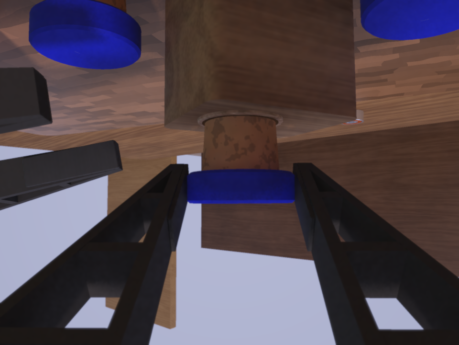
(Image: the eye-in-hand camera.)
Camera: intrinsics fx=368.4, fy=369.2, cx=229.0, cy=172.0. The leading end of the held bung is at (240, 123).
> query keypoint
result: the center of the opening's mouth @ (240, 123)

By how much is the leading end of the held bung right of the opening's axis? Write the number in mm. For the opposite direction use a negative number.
0

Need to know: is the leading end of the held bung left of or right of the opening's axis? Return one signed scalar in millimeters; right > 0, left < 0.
0
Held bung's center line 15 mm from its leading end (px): (240, 165)
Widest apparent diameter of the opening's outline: 77 px
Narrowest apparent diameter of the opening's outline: 16 px
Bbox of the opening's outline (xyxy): [202, 114, 278, 130]
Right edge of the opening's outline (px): (278, 123)
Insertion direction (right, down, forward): [-0.01, -1.00, 0.08]
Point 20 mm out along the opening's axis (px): (240, 179)
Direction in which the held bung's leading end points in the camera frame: [-0.01, -1.00, 0.08]

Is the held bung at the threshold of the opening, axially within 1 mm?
Yes
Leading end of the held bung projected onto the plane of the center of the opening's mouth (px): (240, 123)
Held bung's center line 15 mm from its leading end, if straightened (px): (240, 165)
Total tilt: 0°
